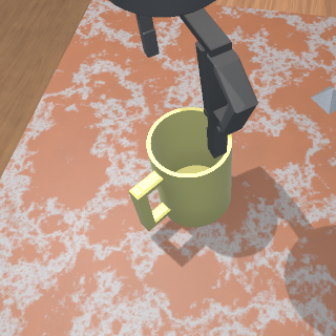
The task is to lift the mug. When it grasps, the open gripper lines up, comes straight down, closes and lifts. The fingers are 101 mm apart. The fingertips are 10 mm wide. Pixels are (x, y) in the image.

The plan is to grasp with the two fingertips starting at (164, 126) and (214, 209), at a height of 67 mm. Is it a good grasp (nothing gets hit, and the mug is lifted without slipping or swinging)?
Yes
